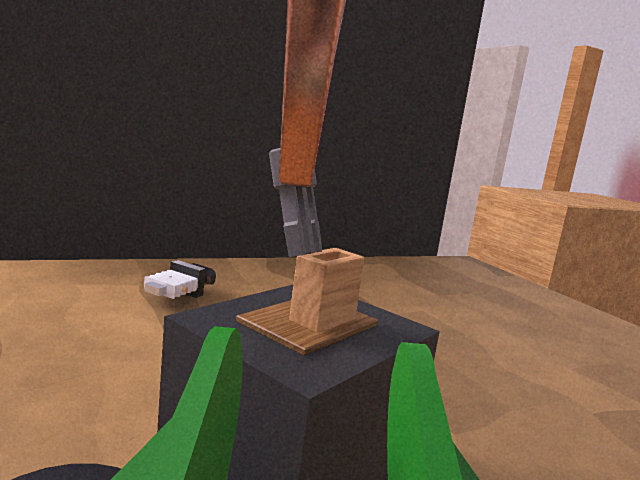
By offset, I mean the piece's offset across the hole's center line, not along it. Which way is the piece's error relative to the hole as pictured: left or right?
Left
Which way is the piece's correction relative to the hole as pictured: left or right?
Right
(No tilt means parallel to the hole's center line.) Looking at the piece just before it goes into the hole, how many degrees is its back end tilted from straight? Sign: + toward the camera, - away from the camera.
-13°
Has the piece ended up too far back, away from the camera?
No
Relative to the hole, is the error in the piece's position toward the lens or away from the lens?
Toward the lens
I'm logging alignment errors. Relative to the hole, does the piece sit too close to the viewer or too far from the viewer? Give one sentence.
It sits too close to the viewer.
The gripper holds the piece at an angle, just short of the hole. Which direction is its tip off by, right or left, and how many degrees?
Right, 16 degrees
